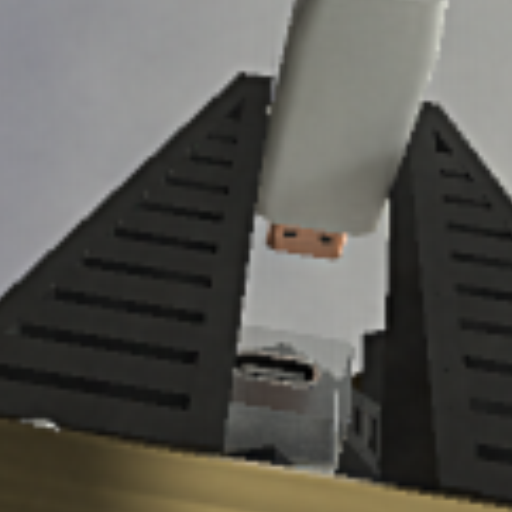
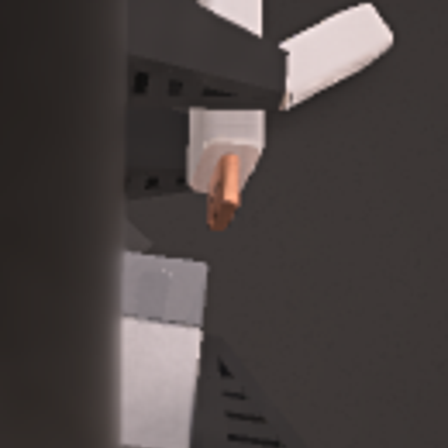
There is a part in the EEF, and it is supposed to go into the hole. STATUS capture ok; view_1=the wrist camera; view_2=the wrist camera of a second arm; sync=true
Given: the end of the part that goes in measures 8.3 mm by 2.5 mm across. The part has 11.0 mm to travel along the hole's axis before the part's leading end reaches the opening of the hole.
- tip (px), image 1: (302, 248)
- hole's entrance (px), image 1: (274, 368)
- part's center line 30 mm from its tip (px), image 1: (365, 29)
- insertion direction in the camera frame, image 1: [-0.10, 0.76, 0.64]
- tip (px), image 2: (223, 217)
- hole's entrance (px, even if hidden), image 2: (152, 288)
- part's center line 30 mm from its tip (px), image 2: (225, 25)
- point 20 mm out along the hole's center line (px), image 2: (168, 154)
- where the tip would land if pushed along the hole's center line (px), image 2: (216, 293)
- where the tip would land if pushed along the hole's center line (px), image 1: (288, 316)
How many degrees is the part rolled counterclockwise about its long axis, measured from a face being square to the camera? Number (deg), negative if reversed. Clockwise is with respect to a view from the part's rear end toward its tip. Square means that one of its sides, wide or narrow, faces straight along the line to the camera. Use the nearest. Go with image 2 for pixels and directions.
13
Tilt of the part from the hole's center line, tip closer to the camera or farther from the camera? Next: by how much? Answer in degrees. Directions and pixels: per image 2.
farther, 2°
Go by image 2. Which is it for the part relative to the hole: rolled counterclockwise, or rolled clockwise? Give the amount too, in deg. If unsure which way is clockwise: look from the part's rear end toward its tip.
counterclockwise, 2°
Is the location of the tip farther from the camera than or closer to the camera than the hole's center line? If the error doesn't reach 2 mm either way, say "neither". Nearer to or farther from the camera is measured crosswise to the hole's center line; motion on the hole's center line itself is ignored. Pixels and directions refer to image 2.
neither
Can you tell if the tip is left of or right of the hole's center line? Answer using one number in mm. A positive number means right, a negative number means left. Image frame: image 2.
7.8
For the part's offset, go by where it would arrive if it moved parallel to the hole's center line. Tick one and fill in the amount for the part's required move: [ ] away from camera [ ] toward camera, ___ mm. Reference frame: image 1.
Toward camera, 7.8 mm
